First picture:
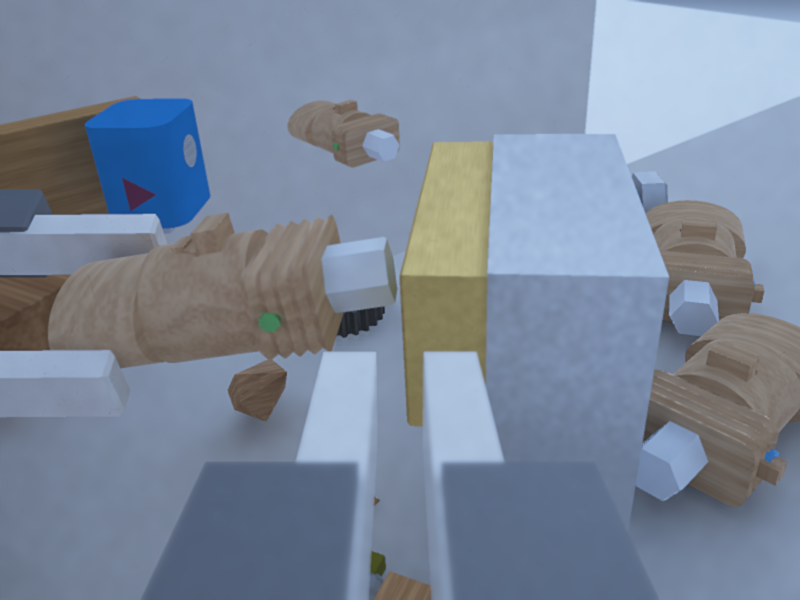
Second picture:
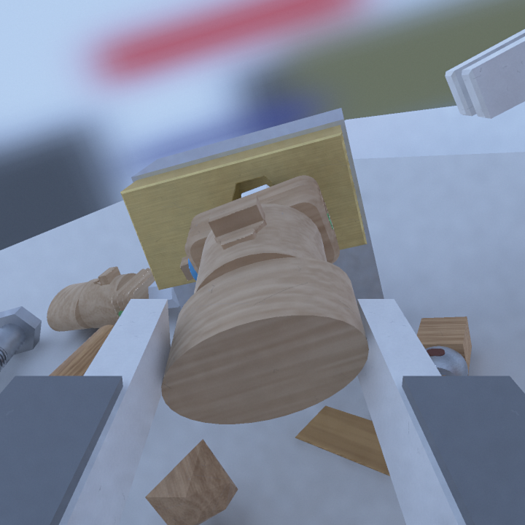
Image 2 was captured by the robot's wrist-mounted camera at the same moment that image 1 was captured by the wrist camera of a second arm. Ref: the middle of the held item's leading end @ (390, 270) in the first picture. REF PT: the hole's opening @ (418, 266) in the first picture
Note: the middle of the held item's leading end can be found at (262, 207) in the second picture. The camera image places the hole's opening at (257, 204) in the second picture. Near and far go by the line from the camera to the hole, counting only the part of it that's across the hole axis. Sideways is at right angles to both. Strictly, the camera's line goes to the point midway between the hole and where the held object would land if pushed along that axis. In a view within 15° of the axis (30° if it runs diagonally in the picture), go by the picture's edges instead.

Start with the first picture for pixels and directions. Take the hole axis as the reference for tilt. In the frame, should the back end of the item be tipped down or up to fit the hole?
up

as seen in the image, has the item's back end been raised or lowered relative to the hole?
it's been lowered.

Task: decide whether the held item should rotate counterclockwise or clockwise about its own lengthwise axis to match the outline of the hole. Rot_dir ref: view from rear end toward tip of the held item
clockwise

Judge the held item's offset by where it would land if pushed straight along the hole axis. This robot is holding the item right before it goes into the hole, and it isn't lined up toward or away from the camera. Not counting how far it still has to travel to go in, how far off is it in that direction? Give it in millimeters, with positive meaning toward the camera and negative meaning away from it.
+2.8 mm
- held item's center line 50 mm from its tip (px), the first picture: (233, 294)
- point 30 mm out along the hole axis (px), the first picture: (321, 264)
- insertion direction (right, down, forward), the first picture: [0.99, 0.02, -0.13]
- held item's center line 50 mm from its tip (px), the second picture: (262, 271)
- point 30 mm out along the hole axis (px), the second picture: (247, 227)
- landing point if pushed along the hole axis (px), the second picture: (264, 201)
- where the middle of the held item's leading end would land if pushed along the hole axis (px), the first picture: (417, 270)
